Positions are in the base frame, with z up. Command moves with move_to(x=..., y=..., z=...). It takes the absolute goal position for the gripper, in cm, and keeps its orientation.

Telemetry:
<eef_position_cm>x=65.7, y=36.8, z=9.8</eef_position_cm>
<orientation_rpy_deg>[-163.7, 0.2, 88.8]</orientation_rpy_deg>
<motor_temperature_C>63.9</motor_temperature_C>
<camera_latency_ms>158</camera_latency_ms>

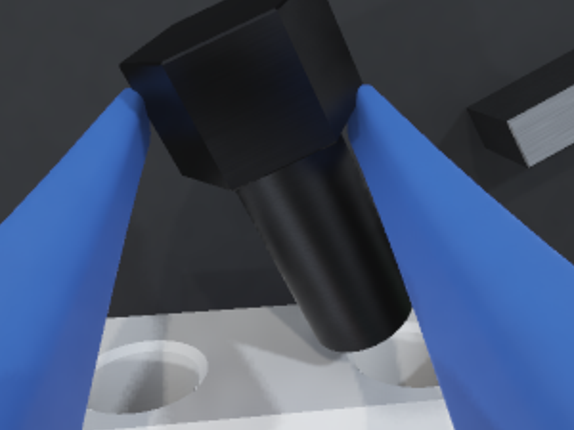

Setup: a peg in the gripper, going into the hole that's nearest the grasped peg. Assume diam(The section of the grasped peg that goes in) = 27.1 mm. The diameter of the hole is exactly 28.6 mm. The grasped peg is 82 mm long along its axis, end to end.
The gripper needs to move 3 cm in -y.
move_to(x=65.7, y=33.8, z=9.8)

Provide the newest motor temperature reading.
63.9 C
